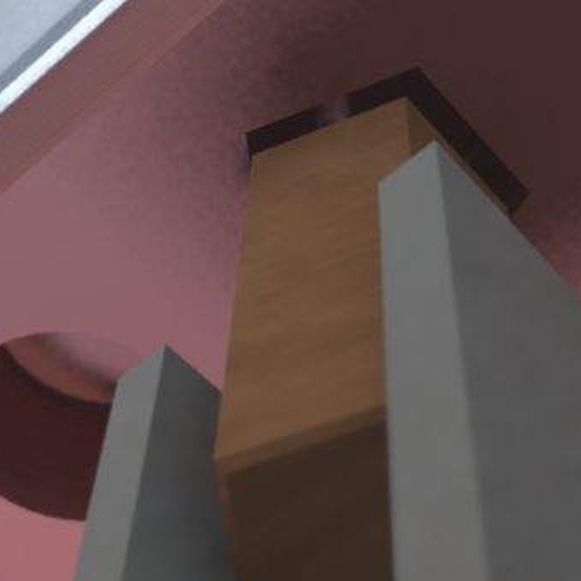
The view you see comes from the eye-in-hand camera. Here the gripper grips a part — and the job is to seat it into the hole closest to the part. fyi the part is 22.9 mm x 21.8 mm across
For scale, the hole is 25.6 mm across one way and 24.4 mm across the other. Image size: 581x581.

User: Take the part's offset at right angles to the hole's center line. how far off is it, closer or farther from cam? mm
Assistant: farther, 0.9 mm

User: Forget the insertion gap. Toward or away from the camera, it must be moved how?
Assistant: Toward the camera

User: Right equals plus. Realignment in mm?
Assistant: 0.7 mm

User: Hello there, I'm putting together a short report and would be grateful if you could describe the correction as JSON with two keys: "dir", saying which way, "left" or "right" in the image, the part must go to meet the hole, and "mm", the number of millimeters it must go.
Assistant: {"dir": "right", "mm": 0.7}
